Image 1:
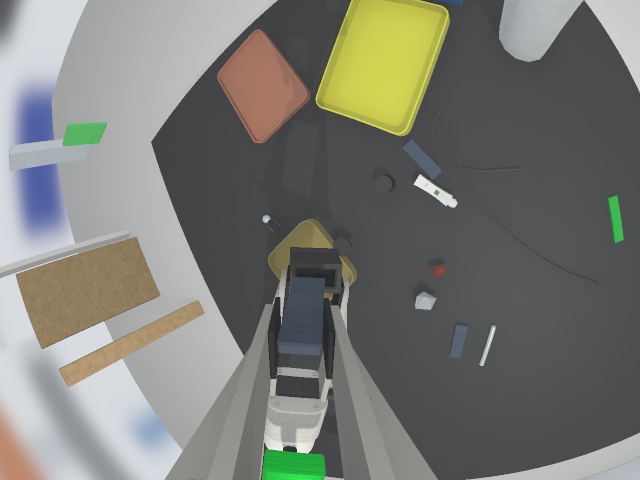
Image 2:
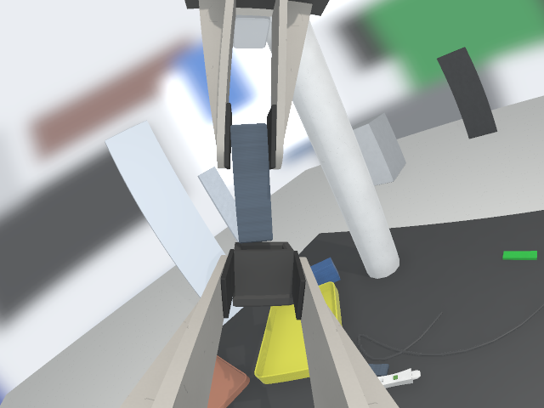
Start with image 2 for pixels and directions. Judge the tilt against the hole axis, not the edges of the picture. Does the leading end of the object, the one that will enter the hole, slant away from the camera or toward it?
away
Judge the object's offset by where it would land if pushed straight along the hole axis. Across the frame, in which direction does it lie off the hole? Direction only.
left
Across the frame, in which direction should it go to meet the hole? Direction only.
right
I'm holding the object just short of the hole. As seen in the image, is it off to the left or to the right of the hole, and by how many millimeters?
To the left, 4 mm
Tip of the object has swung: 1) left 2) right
2
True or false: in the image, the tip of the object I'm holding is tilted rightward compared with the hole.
True
